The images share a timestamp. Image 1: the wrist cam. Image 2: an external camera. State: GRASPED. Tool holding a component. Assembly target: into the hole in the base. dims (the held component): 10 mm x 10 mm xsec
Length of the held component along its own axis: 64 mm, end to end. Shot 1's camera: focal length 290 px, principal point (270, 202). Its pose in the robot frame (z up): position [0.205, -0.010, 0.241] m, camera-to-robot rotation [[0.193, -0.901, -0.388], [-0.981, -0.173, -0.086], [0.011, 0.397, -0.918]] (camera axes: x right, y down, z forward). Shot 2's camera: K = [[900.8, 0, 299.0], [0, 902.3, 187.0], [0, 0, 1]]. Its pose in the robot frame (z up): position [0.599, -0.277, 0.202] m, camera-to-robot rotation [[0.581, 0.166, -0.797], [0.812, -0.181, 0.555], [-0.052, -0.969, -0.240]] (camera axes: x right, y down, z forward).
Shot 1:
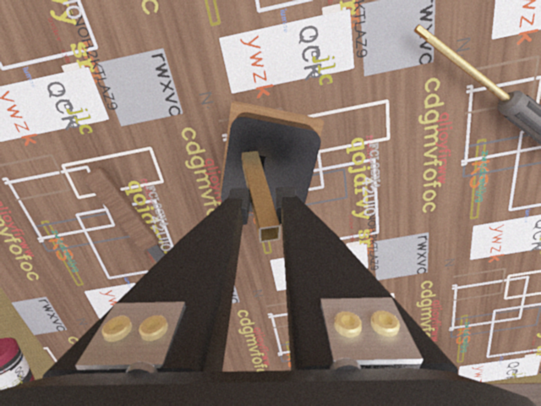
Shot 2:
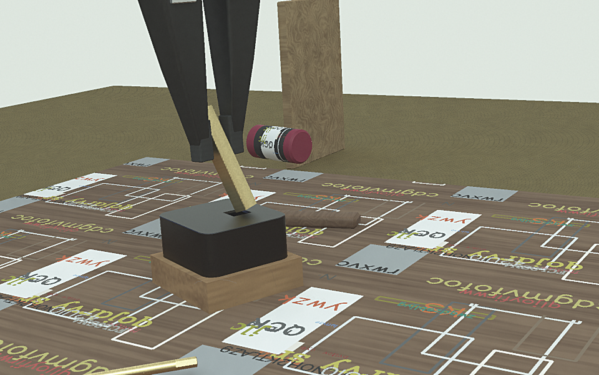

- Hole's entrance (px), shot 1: (255, 164)
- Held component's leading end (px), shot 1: (249, 158)
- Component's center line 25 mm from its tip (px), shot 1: (256, 183)
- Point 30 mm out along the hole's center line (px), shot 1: (253, 179)
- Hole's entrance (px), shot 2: (237, 212)
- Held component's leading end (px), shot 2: (246, 208)
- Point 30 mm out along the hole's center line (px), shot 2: (233, 163)
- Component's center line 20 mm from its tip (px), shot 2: (232, 177)
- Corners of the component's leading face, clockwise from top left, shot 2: (235, 212), (246, 206), (257, 203), (246, 210)
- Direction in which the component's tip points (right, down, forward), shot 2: [0.40, 0.90, 0.14]
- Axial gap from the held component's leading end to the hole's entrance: 3 mm
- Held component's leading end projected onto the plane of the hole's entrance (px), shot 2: (246, 212)
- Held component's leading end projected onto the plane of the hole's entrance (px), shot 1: (250, 157)

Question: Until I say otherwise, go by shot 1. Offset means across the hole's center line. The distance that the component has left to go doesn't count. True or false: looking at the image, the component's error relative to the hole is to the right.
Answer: False

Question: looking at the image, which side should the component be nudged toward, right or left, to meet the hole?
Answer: right

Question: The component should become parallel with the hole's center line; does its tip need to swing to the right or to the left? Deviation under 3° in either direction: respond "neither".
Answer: Right

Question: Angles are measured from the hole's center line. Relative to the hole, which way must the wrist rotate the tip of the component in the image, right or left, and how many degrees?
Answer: Right, 14 degrees

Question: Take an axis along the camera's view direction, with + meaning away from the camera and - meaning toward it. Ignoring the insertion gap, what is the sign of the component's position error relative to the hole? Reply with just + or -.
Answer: -

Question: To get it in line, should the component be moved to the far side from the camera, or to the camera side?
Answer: To the far side from the camera, 4 mm.

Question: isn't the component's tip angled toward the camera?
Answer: yes

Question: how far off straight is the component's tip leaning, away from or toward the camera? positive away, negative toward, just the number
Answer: -16°

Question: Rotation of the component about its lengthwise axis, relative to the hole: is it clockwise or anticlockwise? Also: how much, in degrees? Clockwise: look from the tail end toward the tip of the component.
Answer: 13° anticlockwise

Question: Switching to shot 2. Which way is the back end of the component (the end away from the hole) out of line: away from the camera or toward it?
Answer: Away from the camera
